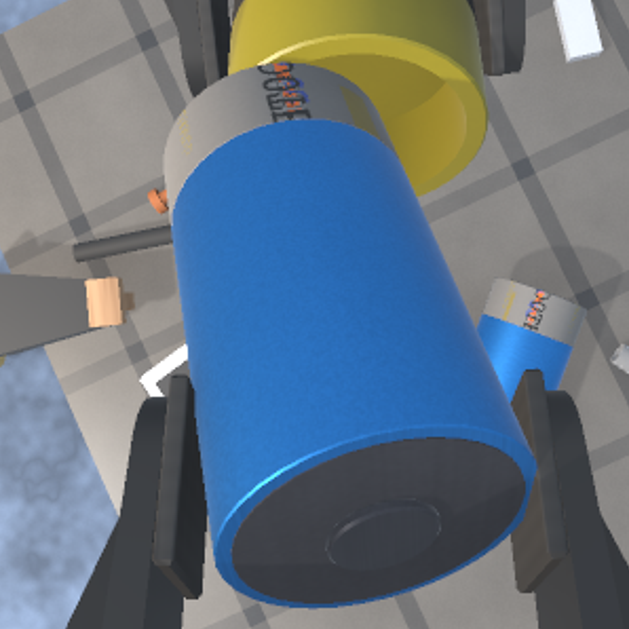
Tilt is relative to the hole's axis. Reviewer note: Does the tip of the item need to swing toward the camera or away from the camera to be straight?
The tip needs to swing 15° toward the camera.
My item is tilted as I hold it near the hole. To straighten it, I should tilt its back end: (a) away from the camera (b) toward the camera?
a
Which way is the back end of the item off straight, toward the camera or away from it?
Toward the camera, by 15°.
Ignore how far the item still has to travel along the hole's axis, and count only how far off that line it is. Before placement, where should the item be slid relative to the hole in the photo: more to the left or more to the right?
It should be slid more to the right.
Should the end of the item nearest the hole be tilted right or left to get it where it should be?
right
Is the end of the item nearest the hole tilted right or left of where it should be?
left
